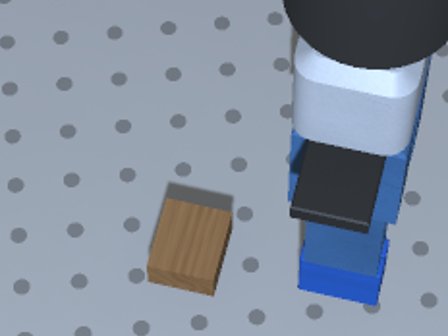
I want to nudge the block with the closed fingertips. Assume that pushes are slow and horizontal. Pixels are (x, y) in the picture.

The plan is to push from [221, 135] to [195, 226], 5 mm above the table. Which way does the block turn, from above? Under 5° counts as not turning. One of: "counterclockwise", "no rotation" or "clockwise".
no rotation

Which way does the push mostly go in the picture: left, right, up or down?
down
